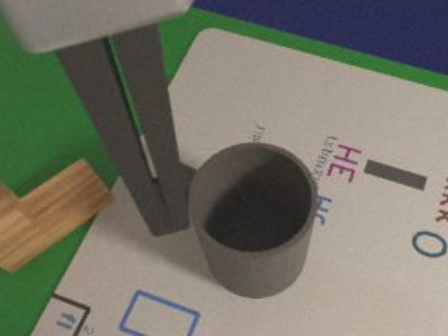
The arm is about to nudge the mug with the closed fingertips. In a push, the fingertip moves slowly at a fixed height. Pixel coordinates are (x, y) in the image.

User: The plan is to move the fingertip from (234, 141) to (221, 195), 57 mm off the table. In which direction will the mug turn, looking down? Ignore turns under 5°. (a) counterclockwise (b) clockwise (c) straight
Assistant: a

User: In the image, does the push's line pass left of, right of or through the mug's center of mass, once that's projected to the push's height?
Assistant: Left of it

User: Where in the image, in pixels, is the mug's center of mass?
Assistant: (246, 226)

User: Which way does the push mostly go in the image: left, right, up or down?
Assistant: down
